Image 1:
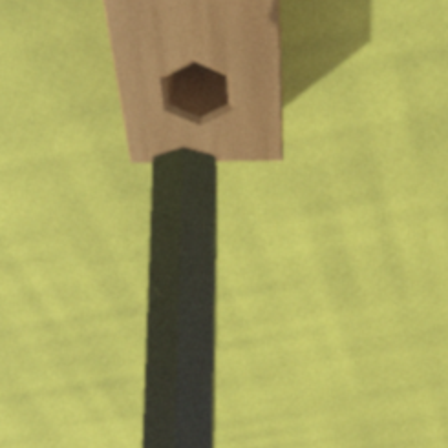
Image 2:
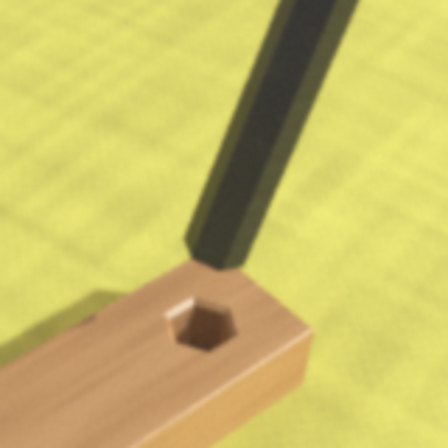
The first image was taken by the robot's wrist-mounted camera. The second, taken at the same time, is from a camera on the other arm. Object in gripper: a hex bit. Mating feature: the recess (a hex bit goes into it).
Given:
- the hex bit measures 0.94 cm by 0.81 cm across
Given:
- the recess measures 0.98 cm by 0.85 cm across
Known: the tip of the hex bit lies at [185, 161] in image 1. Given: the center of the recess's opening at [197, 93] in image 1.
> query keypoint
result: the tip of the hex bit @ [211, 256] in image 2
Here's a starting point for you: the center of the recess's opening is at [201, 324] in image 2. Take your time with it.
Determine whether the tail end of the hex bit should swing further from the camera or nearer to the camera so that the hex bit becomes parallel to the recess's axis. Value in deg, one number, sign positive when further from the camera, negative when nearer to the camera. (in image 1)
-21

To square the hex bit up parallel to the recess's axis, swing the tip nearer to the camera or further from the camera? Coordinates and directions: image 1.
further

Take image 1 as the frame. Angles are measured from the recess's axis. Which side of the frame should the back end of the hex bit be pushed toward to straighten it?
Left

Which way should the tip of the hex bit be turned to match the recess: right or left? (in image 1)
Right

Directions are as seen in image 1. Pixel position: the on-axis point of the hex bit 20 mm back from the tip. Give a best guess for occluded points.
[182, 305]

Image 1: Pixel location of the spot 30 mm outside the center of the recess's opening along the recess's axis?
[184, 245]

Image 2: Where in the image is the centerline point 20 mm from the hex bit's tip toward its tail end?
[264, 130]

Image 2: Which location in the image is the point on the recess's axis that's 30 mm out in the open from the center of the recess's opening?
[217, 167]

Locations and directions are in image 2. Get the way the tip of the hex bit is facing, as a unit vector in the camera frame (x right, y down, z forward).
[-0.34, 0.76, 0.55]

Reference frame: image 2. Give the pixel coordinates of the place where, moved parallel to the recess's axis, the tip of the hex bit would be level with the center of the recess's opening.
[204, 327]

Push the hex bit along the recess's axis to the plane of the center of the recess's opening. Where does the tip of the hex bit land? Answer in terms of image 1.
[191, 93]
